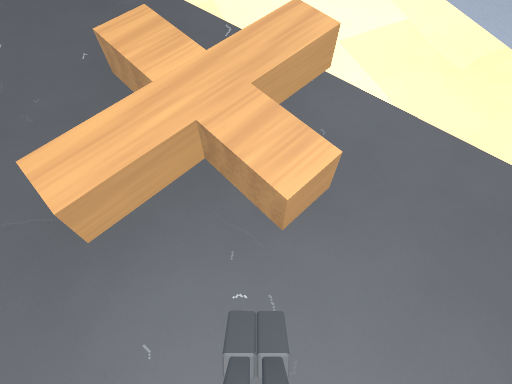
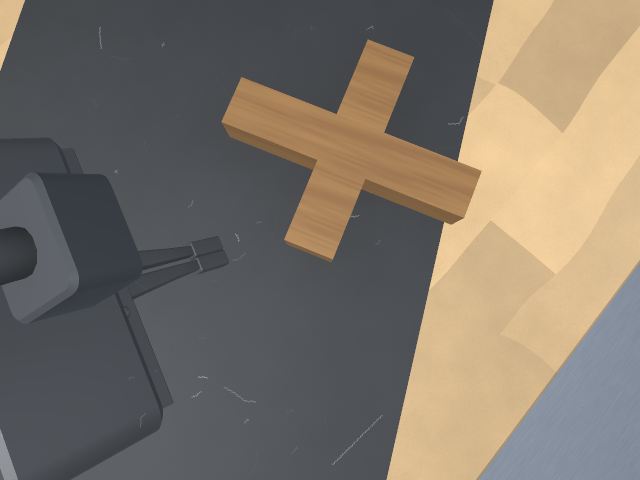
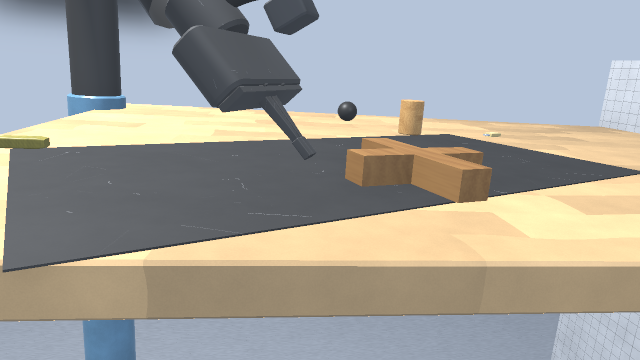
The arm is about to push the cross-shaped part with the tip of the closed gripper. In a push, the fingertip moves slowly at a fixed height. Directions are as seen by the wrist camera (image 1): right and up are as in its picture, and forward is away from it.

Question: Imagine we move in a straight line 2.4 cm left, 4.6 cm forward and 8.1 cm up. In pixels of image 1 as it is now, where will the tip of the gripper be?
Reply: (199, 89)

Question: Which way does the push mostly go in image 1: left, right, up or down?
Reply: up

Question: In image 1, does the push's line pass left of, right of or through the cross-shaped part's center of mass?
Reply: Through it

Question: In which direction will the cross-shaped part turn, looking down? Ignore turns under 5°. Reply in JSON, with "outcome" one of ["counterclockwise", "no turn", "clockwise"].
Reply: {"outcome": "no turn"}
